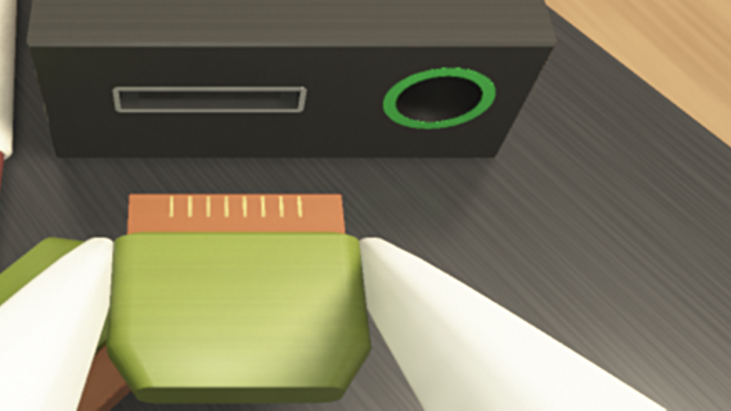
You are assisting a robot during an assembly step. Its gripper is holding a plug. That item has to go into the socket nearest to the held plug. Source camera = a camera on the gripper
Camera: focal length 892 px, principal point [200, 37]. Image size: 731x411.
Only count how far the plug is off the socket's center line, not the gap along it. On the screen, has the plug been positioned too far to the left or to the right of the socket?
It has been positioned too far to the right.
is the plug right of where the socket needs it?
yes
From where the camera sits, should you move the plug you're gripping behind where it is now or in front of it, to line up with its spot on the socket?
Behind
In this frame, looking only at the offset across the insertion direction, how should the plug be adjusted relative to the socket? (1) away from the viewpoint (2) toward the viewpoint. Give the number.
1
